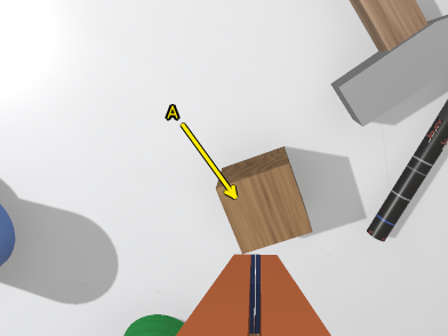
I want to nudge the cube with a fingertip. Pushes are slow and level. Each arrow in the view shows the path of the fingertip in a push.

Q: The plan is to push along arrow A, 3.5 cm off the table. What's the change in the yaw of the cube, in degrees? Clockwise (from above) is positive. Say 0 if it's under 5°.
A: -23
